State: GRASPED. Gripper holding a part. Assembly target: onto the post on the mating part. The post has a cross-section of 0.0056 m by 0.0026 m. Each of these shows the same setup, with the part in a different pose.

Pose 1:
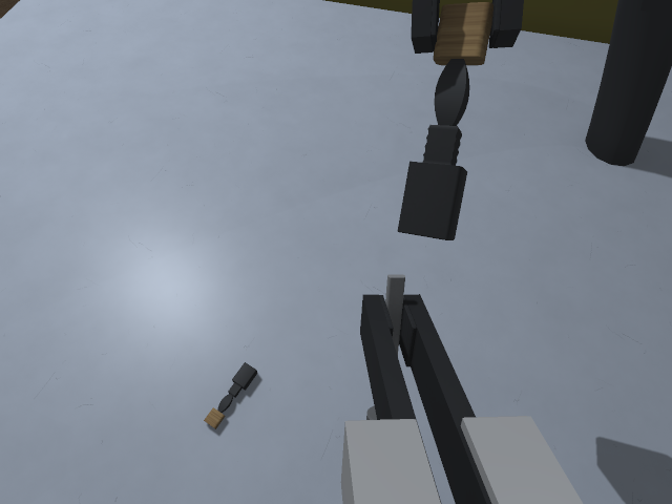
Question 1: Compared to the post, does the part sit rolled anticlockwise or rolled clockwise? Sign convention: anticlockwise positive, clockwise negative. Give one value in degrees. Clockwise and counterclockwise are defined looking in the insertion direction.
-31
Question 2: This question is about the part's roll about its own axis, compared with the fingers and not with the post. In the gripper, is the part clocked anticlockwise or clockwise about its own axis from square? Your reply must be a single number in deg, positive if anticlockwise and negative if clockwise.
-11
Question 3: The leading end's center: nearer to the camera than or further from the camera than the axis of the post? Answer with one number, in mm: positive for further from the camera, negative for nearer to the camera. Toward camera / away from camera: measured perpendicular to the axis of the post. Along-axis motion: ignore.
+4.8
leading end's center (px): (426, 236)
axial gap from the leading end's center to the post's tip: 12.4 mm

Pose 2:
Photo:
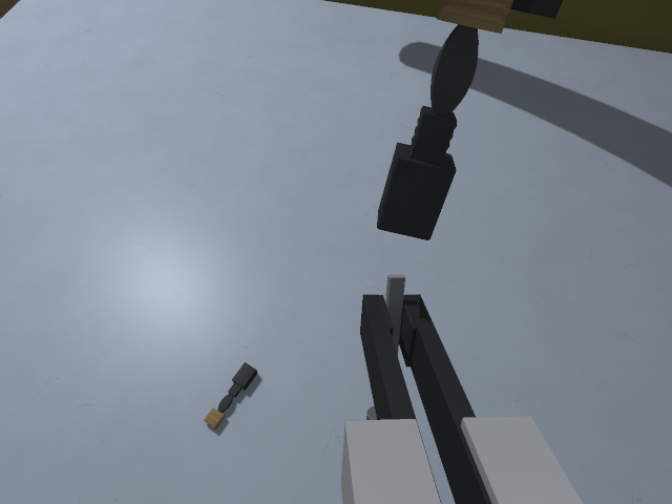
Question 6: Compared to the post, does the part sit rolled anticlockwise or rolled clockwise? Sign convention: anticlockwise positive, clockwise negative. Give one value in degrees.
-10
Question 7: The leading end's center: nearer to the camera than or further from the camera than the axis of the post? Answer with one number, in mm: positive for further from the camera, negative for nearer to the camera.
-2.4
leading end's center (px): (403, 224)
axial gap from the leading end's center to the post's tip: 17.6 mm

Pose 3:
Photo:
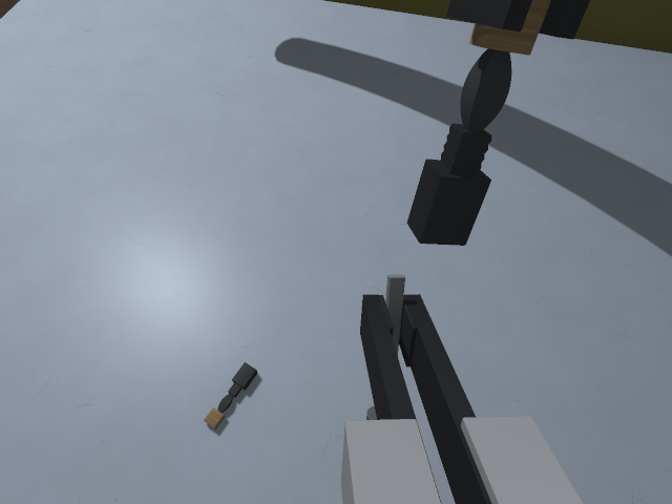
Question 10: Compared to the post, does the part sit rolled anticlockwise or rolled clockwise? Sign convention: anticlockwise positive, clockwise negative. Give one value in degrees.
+7
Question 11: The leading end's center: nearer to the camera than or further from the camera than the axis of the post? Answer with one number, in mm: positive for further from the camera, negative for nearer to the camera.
+5.3
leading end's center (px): (435, 234)
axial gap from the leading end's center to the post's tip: 13.2 mm

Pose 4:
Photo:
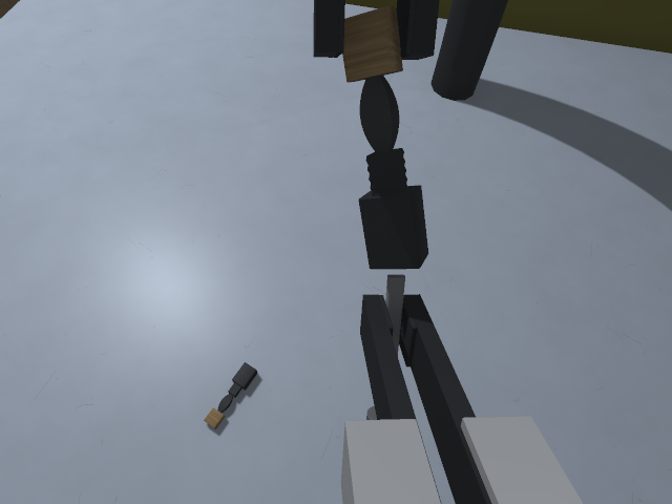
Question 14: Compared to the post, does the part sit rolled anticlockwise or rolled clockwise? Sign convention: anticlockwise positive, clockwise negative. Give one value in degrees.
-28
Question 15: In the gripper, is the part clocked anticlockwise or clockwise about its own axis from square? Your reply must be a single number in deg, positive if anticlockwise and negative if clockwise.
-28
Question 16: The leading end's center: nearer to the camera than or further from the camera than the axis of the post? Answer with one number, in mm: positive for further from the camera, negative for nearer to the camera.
-3.0
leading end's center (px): (399, 261)
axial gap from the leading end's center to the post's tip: 6.2 mm

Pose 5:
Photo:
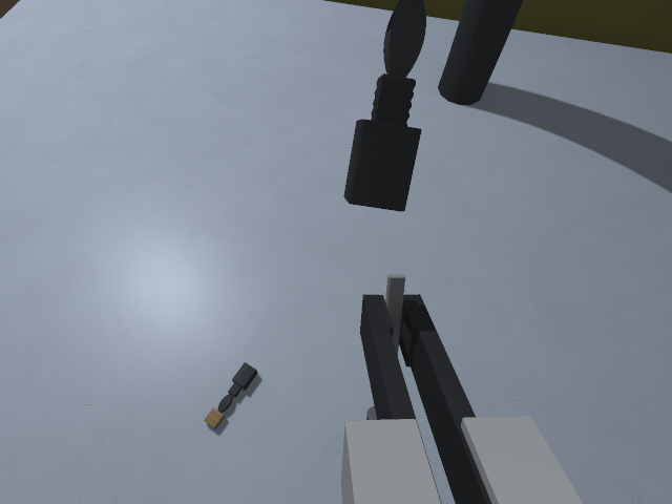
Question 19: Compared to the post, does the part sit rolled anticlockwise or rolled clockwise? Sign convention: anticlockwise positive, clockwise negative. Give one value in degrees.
0
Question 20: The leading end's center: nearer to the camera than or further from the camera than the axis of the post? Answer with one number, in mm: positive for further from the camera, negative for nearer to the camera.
-8.3
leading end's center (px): (372, 204)
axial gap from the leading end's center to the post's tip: 24.5 mm

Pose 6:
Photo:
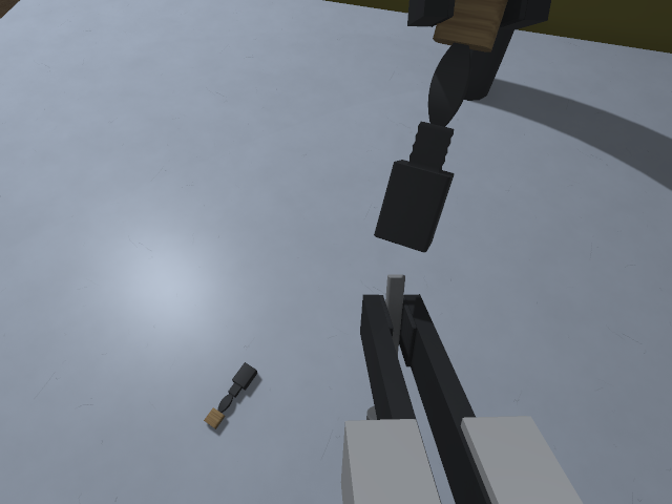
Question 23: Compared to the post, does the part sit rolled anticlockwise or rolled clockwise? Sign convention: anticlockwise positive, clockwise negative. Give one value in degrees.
-25
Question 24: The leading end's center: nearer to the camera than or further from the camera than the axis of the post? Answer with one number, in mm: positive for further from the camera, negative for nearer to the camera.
-4.4
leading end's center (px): (403, 239)
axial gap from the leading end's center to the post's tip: 13.6 mm

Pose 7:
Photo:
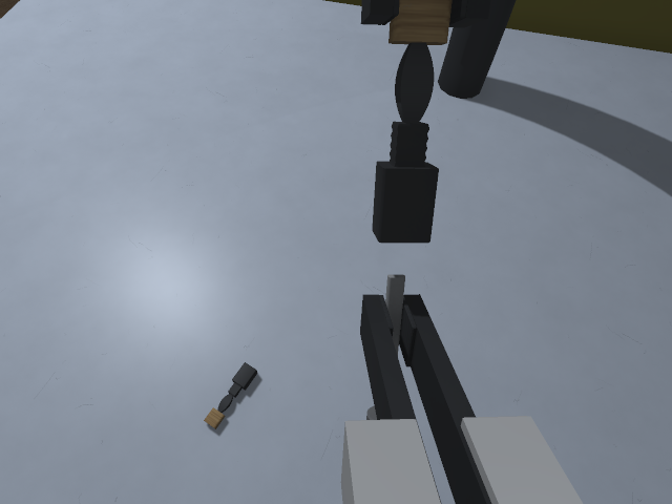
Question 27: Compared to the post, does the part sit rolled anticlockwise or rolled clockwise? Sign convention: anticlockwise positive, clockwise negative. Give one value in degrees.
0
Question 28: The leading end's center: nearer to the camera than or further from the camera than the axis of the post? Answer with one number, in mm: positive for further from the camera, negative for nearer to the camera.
0.0
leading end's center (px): (400, 236)
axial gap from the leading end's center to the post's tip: 13.1 mm

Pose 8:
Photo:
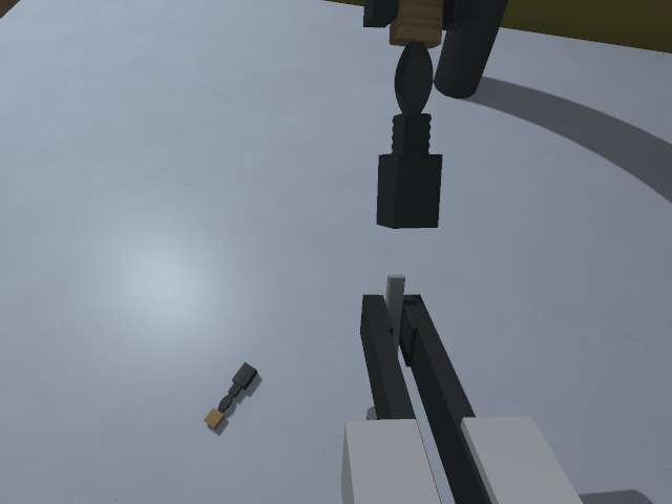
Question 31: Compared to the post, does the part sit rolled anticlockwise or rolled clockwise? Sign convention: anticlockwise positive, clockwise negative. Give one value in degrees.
+13
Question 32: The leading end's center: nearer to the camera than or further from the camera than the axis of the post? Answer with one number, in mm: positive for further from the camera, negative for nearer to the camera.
+4.1
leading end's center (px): (406, 225)
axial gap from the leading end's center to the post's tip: 15.3 mm
